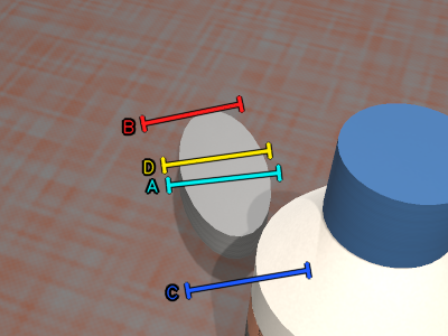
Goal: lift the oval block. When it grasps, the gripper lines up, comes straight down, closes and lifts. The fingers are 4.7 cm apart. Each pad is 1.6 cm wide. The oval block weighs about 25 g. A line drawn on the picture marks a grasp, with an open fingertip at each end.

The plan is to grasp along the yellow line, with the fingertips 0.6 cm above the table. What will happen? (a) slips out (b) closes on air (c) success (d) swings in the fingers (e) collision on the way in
c
